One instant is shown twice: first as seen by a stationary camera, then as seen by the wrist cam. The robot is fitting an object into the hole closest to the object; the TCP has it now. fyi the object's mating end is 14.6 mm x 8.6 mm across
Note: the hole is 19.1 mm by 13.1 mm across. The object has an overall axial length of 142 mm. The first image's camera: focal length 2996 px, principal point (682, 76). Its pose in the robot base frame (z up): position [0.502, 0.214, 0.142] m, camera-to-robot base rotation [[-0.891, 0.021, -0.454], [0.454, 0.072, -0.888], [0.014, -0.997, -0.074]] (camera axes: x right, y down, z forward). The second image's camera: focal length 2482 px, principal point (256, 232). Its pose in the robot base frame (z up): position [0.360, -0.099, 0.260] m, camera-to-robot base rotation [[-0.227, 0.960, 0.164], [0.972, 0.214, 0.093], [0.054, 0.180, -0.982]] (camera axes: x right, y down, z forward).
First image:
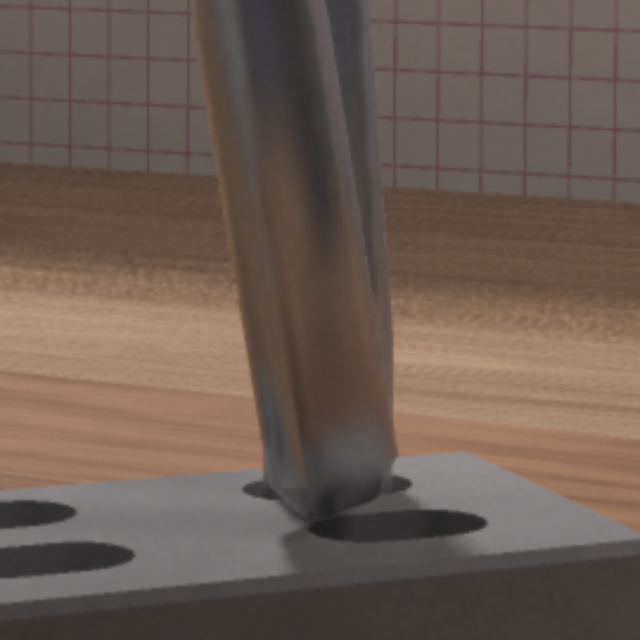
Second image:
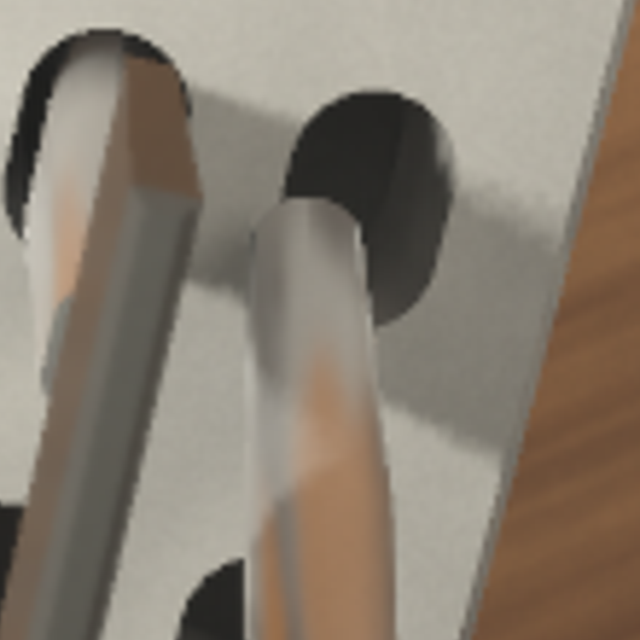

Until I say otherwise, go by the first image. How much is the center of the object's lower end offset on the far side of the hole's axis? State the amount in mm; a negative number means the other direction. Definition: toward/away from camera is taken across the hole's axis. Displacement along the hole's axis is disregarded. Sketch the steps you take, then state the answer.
Leading end at (339, 504), hole at (398, 525)
Gap along the axis ≈ 1.9 mm
Pushed straight in, it lands at (339, 522)
Its miss has a component of 3.3 px away from the camera
Scale that way ≈ 2.13 px/mm
Offset = 3.3 / 2.13 = 1.5 mm
=> 1.5
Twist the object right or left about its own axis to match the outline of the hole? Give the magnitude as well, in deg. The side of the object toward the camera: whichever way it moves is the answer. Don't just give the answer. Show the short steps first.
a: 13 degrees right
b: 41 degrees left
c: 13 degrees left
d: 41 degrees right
Across its leading end, its midline runs from (305, 516) to (373, 493)
Matched to the hole, that would run from (301, 515) to (378, 494)
So it's rolled about 13° right
=> c
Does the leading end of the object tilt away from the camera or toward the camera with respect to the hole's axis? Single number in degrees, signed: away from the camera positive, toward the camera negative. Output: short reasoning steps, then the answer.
If it were straight, the object would be seen about 78° from end-on
It's seen about 75° from end-on
Its tail end leans 78 - 75 = 3° toward the camera, so its leading end points away from the camera
=> 3
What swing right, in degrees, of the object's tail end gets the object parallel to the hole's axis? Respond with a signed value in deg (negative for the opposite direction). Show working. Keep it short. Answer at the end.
Leading end at (339, 504)
50 mm back along its center line: (262, 34)
If it were straight, that would be at (342, 27)
The difference has a component of 79.2 px left
At about 9.8 px/mm, that's 79.2 / 9.8 = 8.1 mm
Its tail end leans asin(8.1 / 50) = 9° that way, so its leading end points right
=> 9
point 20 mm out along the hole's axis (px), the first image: (399, 335)
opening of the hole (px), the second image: (363, 211)
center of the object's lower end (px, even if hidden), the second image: (304, 269)
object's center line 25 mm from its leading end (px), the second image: (310, 399)
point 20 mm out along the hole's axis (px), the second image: (391, 261)
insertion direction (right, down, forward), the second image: [-0.05, -0.18, 0.98]
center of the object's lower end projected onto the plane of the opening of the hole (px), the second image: (302, 265)
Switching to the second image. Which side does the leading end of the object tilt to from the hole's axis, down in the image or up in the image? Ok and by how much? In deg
9 degrees up
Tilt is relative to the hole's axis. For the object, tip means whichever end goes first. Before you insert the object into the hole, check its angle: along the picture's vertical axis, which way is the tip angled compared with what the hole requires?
Up
